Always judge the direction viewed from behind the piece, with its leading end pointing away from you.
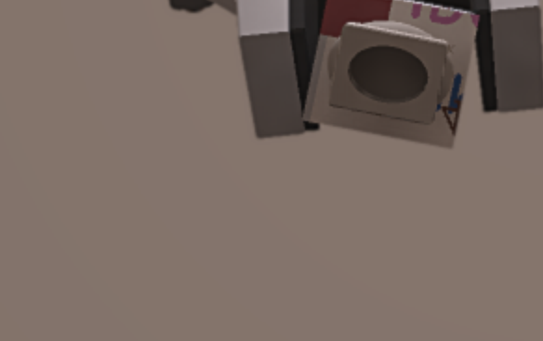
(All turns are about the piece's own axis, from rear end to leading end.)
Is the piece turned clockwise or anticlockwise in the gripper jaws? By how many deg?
anticlockwise, 17.0°
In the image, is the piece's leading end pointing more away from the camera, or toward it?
toward
